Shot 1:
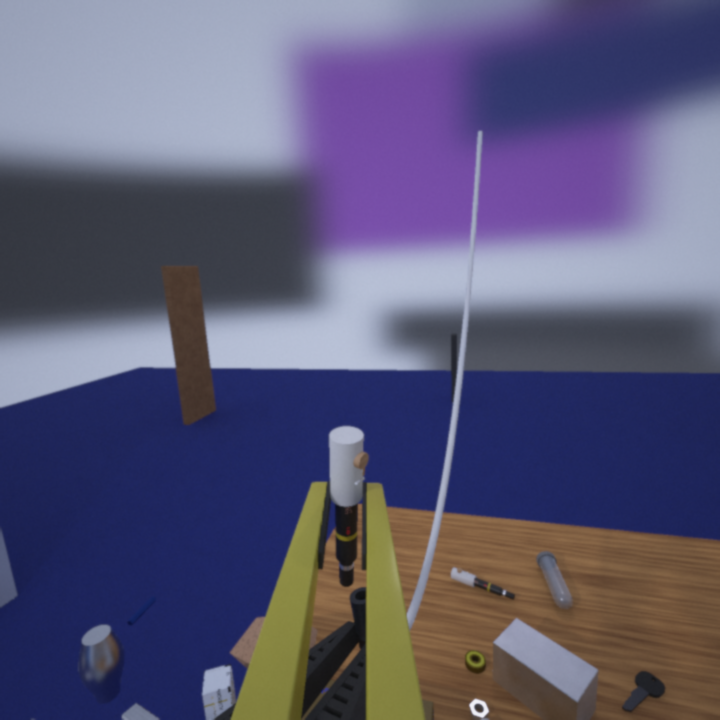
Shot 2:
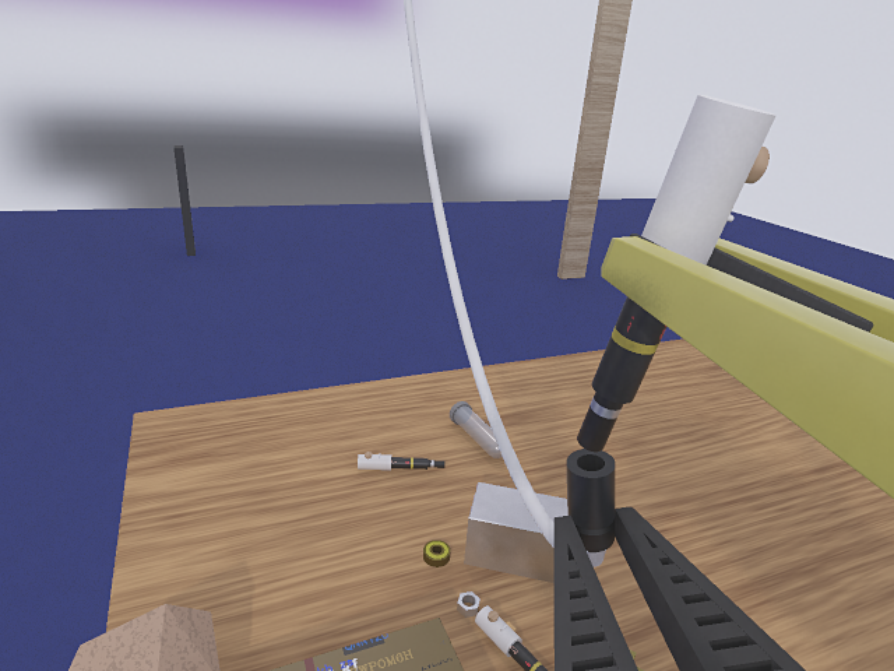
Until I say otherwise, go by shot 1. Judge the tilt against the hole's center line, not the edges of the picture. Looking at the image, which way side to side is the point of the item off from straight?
Left

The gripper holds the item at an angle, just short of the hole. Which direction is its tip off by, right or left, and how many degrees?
Left, 9 degrees

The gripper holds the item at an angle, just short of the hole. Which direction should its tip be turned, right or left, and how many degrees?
Right, 9 degrees

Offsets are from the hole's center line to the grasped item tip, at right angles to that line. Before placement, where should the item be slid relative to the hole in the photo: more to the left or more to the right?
It should be slid more to the right.

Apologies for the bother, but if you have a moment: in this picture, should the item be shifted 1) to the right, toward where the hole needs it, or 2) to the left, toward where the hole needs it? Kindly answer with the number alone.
1

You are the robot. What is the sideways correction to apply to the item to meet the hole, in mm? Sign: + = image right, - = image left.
+5.4 mm

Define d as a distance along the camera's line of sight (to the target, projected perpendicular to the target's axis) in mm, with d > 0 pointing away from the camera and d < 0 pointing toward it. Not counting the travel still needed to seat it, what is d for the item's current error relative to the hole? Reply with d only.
-3.2

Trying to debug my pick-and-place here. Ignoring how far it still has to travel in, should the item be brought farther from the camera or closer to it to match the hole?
Farther

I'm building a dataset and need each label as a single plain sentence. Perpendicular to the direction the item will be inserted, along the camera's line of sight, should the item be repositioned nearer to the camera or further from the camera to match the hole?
It should be repositioned further from the camera.

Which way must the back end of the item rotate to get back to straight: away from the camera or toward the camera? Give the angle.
Away from the camera, 17°
